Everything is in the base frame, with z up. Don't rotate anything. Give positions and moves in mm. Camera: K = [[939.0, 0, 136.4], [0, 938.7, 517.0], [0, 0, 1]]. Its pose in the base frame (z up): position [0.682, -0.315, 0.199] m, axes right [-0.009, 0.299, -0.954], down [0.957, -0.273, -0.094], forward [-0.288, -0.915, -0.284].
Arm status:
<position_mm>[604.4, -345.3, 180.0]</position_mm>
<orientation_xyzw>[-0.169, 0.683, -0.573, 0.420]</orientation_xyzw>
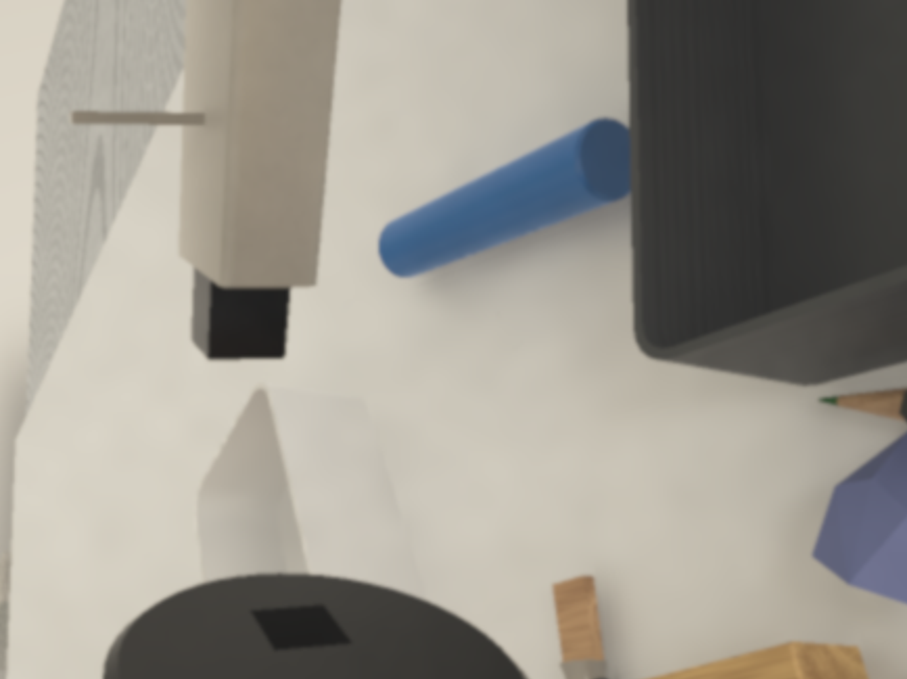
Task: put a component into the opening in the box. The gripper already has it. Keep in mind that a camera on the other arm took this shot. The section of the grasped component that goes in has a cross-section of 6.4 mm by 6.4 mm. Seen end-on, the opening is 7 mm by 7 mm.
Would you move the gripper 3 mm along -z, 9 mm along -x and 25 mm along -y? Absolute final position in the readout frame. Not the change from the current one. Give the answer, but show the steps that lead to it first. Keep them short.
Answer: Now at [604.4, -345.3, 180.0]
Move by [-9.0, -25.0, -3.0]
x: 604.4 - 9.0 = 595.4
y: -345.3 - 25.0 = -370.3
z: 180.0 - 3.0 = 177.0
Final answer: [595.4, -370.3, 177.0]

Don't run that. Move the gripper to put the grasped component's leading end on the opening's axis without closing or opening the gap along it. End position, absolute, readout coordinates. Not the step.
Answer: [607.2, -340.2, 174.8]
